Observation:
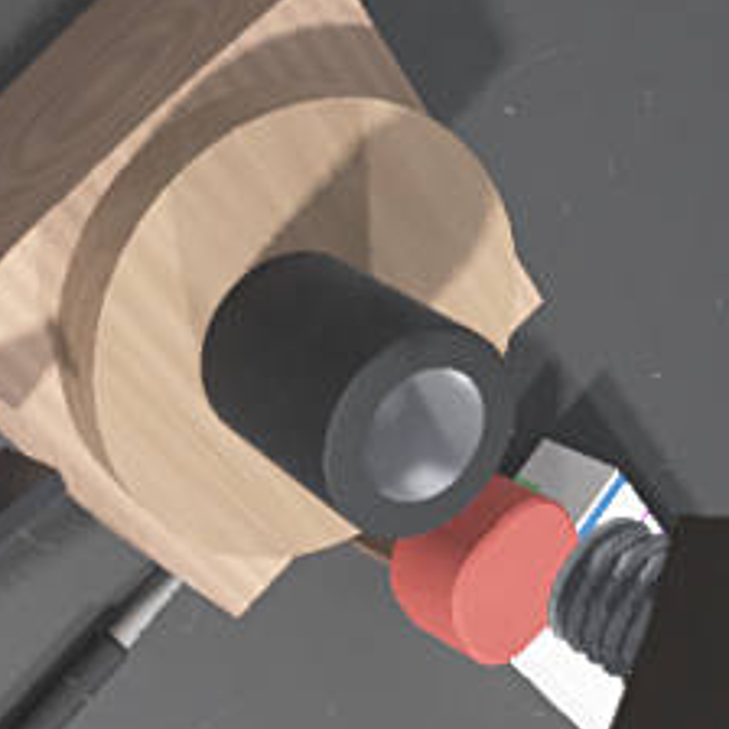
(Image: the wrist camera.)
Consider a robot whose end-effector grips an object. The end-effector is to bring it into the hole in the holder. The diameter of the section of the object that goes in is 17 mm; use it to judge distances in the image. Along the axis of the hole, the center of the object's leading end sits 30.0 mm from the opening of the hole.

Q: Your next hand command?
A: Swing the object's back end 11 deg closer to the camera, pivoting on its leading end. Shift the object 2.7 mm up in the image and 6.1 mm closer to the camera. Then slide it straight in.
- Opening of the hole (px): [425, 436]
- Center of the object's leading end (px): [592, 575]
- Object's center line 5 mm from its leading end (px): [625, 597]
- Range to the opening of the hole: 17.5 cm
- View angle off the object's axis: 63 deg
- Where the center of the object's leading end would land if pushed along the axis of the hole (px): [442, 473]
